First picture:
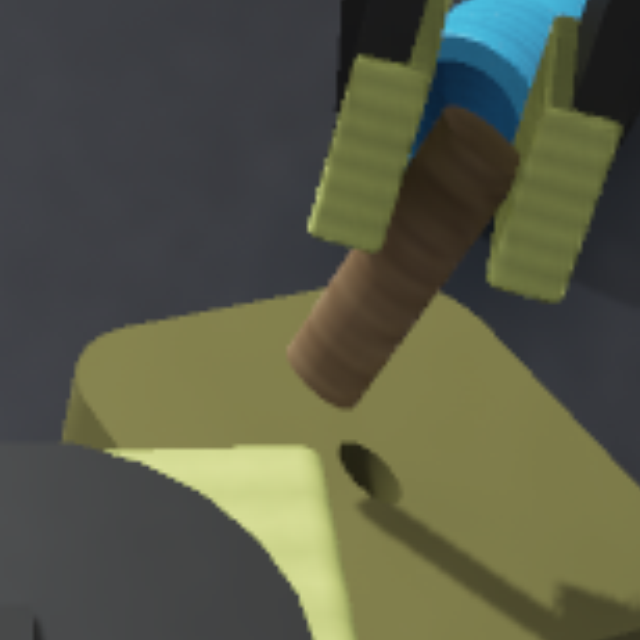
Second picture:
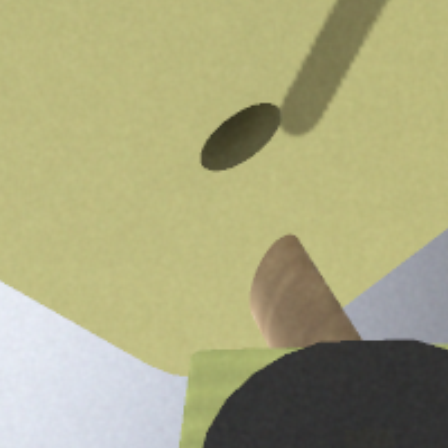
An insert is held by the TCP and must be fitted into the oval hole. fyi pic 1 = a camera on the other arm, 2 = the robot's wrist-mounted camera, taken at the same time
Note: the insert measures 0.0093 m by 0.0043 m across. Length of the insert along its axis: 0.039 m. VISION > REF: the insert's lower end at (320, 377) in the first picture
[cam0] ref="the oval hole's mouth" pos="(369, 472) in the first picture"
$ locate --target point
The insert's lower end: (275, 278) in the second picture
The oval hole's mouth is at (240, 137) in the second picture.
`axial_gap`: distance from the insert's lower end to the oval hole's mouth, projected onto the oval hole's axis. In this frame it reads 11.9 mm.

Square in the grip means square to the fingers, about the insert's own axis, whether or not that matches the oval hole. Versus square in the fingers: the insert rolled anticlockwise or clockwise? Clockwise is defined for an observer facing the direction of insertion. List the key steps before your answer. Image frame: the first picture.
Across its tip, its midline runs from (289, 347) to (352, 408)
Square in the fingers, that would run from (280, 360) to (361, 395)
So it's rolled about 27° clockwise
Answer: Clockwise

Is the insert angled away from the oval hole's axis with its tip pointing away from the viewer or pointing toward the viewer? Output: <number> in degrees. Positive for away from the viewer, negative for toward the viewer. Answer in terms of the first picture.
12

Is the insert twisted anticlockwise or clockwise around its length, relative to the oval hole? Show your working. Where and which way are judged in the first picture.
Across its tip, its midline runs from (289, 347) to (352, 408)
Matched to the oval hole, that would run from (302, 342) to (339, 413)
So it's rolled about 23° anticlockwise
Answer: Anticlockwise

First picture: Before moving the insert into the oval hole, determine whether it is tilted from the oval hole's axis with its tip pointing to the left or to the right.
Left

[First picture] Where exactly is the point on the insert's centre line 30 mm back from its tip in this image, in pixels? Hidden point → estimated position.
(442, 200)

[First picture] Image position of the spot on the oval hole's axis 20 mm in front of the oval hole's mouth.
(415, 327)

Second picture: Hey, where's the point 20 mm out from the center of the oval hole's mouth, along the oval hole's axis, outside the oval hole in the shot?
(255, 280)

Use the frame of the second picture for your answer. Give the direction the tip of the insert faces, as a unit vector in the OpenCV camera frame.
[-0.33, -0.41, 0.85]

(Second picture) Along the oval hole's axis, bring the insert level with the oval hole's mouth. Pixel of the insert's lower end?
(265, 196)

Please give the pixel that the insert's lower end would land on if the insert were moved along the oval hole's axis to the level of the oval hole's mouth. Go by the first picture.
(296, 462)
